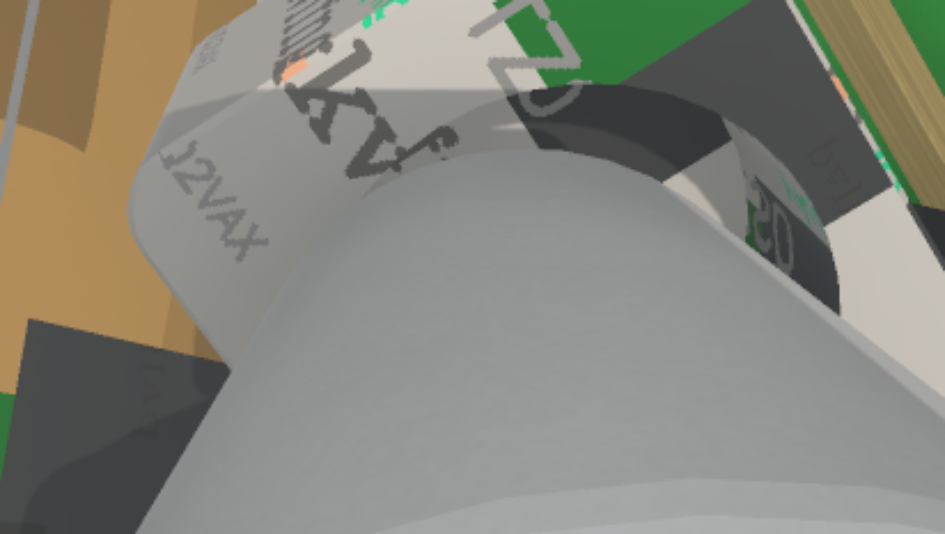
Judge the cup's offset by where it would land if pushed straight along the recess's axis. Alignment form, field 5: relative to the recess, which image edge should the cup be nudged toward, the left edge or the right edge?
Right edge

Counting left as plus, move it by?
-8 mm

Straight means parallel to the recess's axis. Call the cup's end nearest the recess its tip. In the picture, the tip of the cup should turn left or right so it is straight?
left
